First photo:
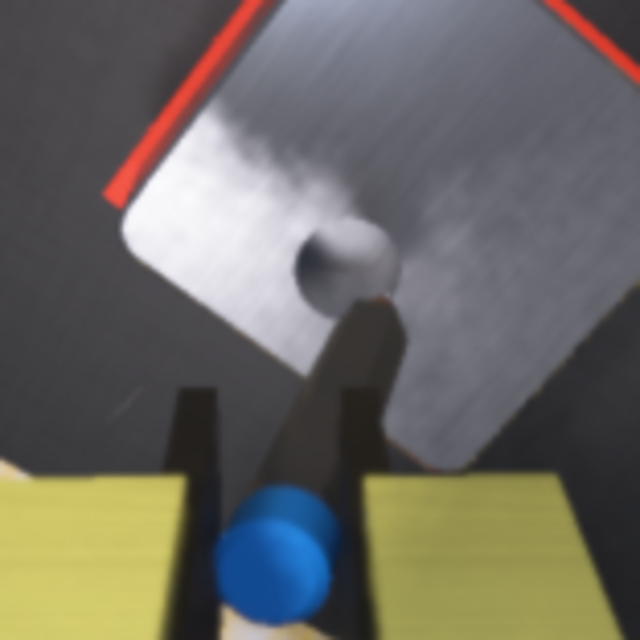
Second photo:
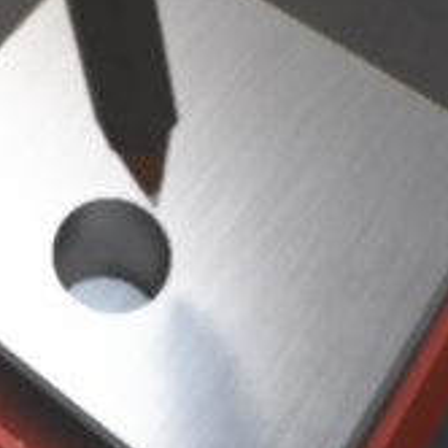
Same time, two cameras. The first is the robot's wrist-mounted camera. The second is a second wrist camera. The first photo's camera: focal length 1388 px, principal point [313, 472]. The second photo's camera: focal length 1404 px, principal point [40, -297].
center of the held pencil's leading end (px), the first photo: [386, 297]
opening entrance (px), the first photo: [347, 271]
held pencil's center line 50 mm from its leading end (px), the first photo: [336, 415]
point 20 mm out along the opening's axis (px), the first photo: [353, 315]
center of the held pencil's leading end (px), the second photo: [155, 205]
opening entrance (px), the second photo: [111, 254]
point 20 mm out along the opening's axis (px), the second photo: [117, 177]
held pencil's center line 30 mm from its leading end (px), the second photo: [123, 59]
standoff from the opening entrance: 12.8 mm
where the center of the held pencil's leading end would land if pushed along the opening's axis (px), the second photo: [149, 253]
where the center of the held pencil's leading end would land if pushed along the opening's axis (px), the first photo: [381, 269]
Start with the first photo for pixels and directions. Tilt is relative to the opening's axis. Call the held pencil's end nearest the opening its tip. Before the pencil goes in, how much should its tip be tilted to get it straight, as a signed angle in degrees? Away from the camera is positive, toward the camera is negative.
-5°
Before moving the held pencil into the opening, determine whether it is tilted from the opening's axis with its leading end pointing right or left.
right
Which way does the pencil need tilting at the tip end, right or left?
Left
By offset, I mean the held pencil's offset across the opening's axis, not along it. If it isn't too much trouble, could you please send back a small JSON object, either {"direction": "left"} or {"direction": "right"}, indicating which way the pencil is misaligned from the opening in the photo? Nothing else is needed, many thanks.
{"direction": "right"}
